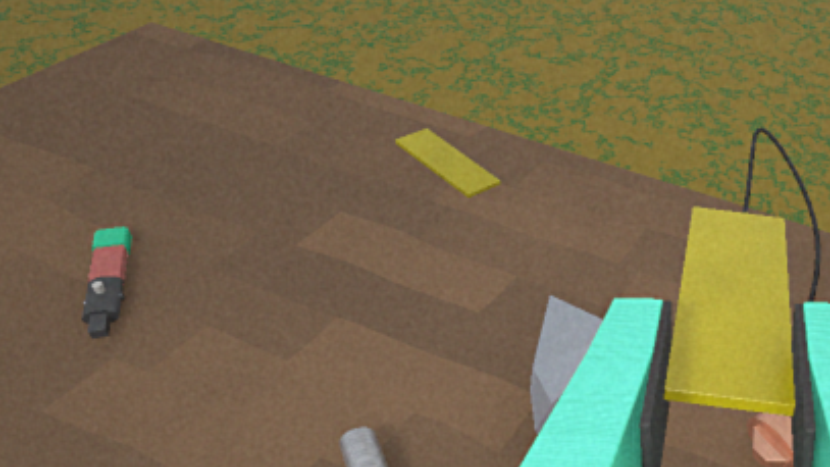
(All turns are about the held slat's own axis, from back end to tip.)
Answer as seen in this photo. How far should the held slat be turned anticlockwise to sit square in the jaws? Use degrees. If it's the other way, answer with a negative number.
7
